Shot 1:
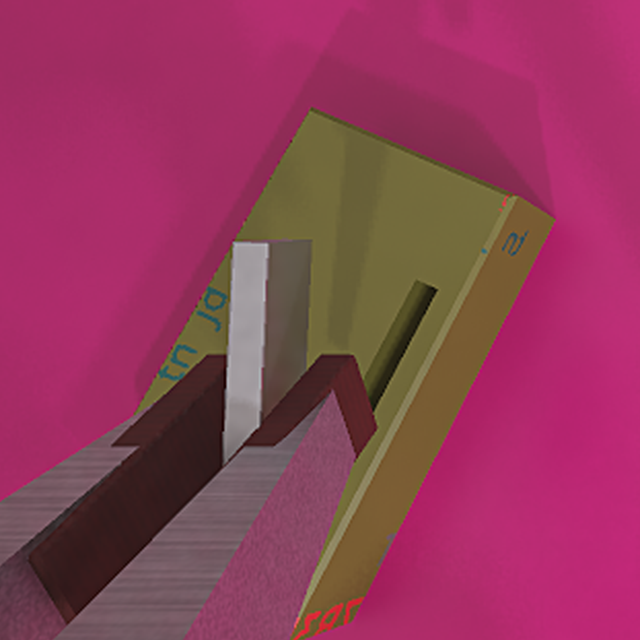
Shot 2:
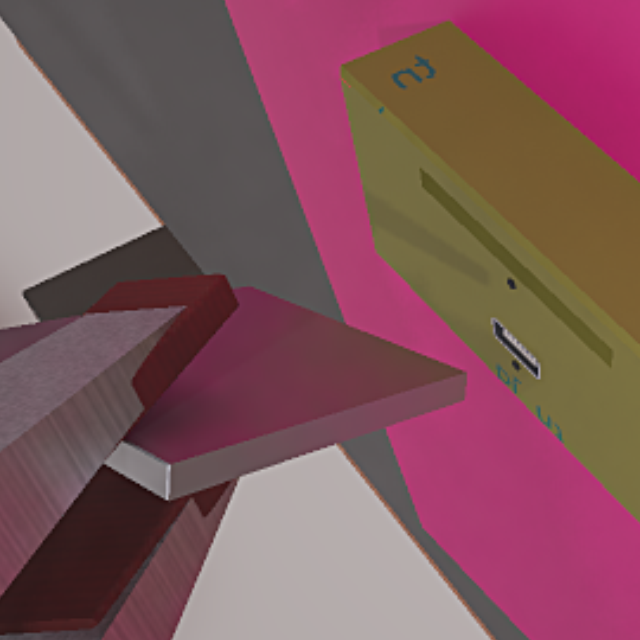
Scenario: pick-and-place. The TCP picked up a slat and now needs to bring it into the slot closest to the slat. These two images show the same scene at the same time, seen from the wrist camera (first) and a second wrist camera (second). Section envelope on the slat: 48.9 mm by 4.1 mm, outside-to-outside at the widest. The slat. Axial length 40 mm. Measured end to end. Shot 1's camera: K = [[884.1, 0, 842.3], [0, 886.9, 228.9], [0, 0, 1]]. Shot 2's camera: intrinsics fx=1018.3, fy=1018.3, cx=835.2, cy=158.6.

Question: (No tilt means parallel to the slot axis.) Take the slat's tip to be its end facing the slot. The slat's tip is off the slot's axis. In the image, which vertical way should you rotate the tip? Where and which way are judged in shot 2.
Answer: Up
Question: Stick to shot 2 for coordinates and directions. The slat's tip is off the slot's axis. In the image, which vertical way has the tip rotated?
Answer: Down
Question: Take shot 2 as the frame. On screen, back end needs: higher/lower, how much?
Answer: Lower, 15°
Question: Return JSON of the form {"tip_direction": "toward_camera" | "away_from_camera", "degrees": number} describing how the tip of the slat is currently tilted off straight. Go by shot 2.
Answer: {"tip_direction": "away_from_camera", "degrees": 25}
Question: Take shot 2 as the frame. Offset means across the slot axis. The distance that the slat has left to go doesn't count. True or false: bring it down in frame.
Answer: True
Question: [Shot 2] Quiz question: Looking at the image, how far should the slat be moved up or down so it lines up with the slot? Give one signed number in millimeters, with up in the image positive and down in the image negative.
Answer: -2.8 mm
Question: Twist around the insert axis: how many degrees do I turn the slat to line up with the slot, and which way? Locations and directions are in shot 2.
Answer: 23°, clockwise
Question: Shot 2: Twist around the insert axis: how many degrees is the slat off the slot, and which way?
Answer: 23°, counterclockwise
